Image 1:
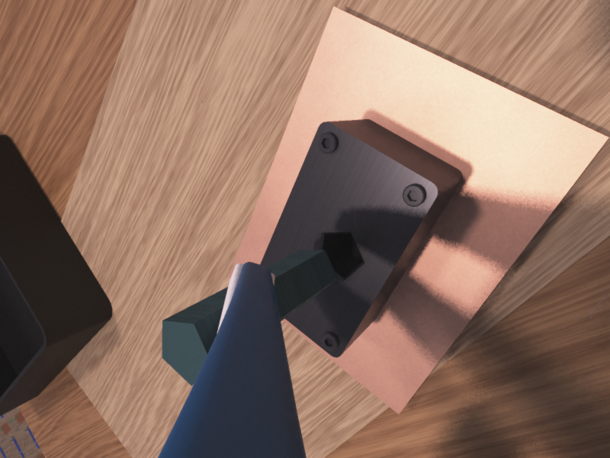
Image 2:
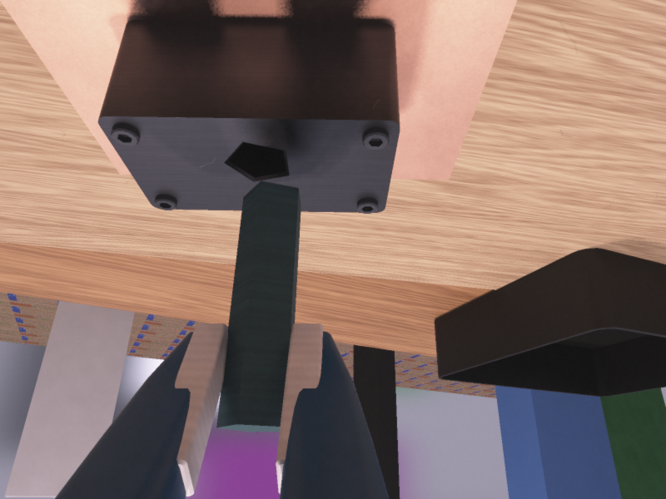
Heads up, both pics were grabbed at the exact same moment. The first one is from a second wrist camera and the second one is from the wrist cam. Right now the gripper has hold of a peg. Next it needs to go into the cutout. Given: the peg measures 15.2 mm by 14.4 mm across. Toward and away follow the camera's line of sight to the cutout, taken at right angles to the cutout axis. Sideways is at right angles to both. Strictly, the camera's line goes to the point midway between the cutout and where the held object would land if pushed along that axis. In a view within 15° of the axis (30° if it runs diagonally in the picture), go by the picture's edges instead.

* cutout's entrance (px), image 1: (339, 254)
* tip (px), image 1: (314, 269)
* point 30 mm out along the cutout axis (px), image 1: (288, 285)
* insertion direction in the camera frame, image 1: [0.51, -0.23, 0.83]
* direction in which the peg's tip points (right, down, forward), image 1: [0.51, -0.23, 0.83]
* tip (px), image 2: (274, 197)
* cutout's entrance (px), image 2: (259, 163)
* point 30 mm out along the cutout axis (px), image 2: (248, 269)
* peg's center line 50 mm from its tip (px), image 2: (257, 400)
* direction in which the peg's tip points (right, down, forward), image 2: [0.02, -0.90, 0.43]
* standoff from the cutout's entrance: 9.0 mm
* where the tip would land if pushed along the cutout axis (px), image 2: (277, 168)
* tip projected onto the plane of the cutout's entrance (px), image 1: (328, 261)
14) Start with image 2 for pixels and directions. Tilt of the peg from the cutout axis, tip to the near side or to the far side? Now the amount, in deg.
0 degrees
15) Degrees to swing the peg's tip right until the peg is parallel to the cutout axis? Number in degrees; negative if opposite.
0
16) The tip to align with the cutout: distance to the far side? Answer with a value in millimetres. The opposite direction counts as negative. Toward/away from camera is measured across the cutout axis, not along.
-1.3
